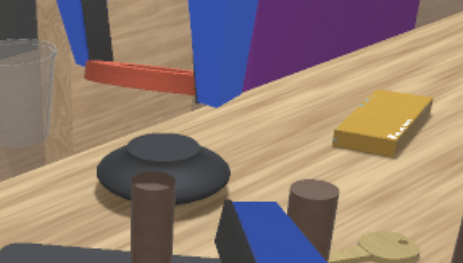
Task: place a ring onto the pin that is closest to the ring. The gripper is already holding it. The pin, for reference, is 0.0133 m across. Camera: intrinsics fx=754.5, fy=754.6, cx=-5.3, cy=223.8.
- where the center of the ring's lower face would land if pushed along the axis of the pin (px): (152, 177)

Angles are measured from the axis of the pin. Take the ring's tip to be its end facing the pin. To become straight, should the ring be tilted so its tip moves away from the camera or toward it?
It should be tilted so its tip moves away from the camera.
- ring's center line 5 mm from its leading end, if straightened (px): (155, 70)

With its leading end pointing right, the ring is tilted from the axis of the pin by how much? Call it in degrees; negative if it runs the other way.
-8

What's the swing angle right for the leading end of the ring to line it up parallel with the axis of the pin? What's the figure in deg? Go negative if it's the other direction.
+8
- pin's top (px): (153, 180)
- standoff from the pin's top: 2.9 cm
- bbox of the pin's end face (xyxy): [131, 171, 175, 190]
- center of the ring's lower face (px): (155, 86)

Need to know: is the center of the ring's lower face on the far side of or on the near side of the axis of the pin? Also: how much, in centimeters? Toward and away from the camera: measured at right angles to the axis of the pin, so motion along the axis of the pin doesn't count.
far side, 0.2 cm

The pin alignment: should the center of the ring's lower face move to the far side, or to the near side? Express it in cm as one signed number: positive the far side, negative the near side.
-0.2
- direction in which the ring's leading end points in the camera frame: [-0.11, 0.96, 0.26]
